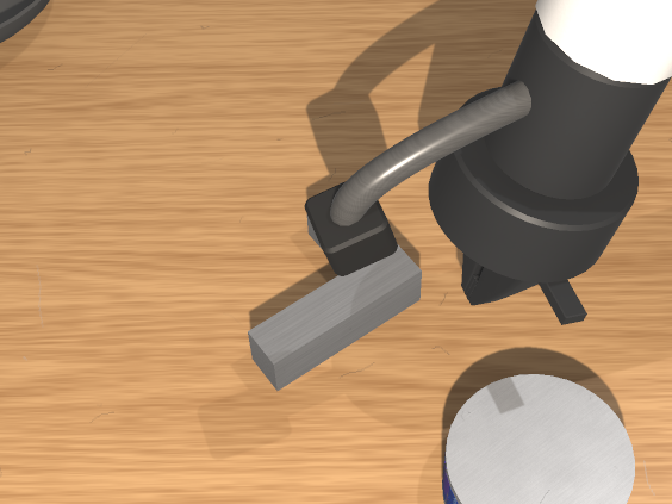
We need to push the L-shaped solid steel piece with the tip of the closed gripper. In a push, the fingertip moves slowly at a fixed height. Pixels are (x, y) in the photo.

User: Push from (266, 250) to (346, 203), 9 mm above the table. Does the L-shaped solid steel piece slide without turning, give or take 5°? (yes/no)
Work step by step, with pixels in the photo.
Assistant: In the photo, it goes mostly right.
The center of mass is at (341, 287). Projected to the push's height, it's at (341, 292).
The push's line passes above the center of mass.
Pushing right, above the center of mass, turns it clockwise.
Answer: no
